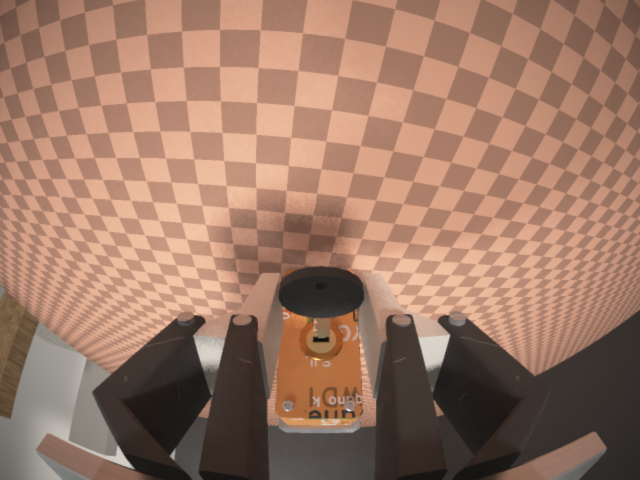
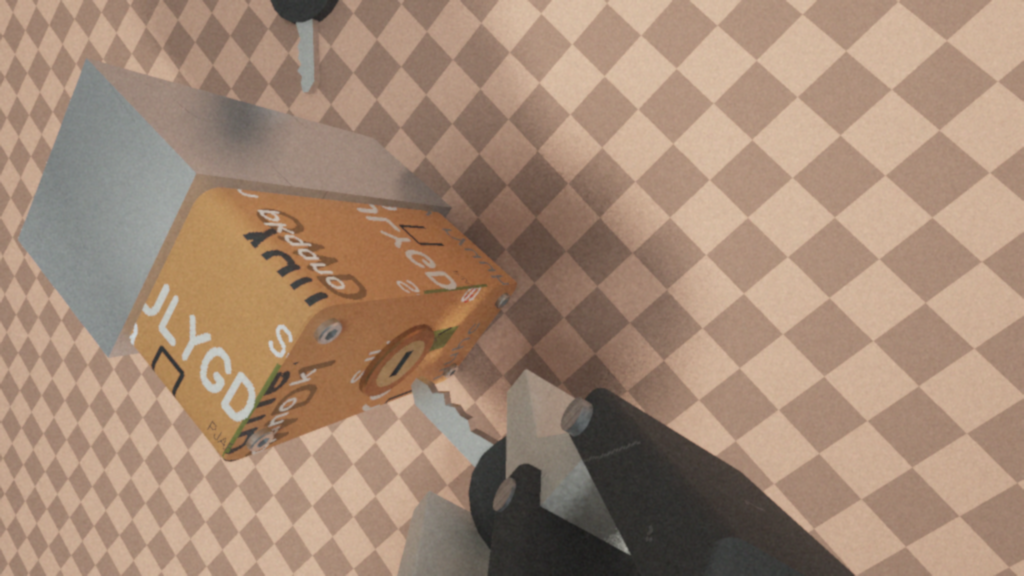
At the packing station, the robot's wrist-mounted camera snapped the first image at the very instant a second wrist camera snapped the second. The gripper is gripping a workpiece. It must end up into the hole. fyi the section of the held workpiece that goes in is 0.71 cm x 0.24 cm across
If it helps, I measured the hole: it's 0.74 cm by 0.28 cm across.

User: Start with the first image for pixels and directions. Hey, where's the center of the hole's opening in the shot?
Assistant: (321, 339)

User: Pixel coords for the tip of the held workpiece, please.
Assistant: (321, 335)

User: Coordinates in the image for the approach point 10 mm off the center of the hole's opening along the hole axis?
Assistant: (321, 330)

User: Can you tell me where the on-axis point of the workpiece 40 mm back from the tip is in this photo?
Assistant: (321, 286)

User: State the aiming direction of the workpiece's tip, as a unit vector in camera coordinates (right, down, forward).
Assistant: [0.00, 0.65, 0.76]

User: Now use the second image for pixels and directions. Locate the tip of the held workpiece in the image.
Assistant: (416, 380)

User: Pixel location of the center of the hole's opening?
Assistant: (401, 363)

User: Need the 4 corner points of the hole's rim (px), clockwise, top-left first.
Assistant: (406, 351), (413, 349), (396, 375), (388, 377)

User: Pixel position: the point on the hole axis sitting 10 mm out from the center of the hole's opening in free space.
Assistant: (432, 396)

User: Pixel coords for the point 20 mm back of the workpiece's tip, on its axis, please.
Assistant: (483, 449)

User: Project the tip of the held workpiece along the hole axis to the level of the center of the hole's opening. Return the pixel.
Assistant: (400, 363)

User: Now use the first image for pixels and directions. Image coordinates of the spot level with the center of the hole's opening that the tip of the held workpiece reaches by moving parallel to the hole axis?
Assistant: (321, 339)

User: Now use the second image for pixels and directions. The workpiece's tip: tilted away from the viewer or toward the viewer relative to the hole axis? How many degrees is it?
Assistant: 0°
